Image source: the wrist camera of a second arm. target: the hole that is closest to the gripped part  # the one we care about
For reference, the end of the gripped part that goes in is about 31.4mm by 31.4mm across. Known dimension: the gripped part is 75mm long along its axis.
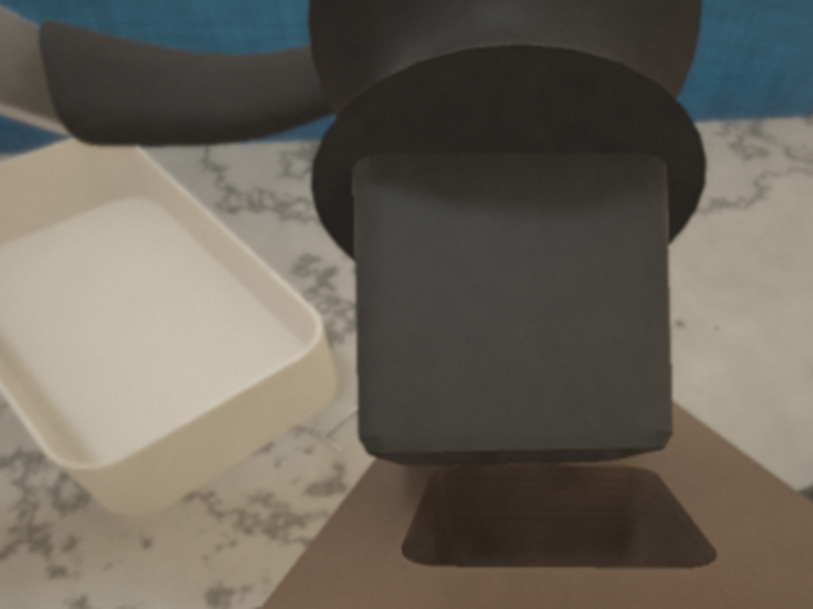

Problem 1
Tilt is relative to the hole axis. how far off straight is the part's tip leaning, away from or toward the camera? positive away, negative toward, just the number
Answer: -20°
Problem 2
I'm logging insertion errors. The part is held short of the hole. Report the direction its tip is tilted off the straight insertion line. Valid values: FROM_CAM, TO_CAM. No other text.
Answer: TO_CAM
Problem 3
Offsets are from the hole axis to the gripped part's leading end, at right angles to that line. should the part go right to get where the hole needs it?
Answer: yes
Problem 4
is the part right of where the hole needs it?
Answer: no
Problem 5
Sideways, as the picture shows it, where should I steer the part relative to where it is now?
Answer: Further right
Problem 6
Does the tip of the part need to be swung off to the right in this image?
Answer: No.
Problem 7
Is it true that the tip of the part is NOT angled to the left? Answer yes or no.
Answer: yes
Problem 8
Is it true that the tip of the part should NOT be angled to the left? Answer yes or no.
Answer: no
